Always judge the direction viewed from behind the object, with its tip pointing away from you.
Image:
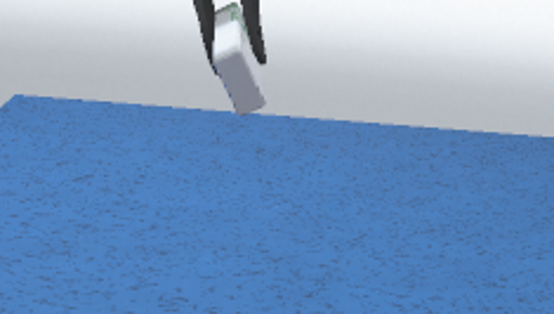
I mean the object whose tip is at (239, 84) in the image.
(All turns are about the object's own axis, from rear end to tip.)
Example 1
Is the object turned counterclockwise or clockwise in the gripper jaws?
Clockwise
